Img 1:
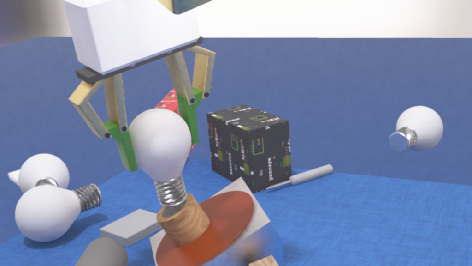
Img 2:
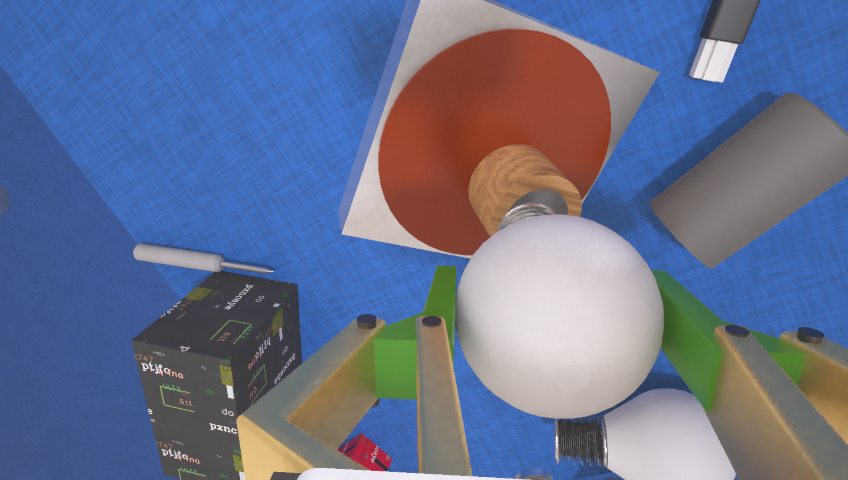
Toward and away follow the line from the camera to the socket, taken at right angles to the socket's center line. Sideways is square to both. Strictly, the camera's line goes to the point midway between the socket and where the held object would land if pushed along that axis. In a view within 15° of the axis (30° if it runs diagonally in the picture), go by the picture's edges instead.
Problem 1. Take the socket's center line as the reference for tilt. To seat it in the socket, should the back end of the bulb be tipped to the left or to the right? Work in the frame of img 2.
right

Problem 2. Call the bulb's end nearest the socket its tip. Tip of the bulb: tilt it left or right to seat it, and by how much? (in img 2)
Left by 7°

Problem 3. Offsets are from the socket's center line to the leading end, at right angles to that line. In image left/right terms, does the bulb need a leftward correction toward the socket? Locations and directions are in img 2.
No

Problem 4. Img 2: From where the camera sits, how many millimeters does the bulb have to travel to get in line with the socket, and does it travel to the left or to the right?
5.0 mm, to the right

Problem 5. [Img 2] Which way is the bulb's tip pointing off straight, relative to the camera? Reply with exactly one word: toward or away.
away
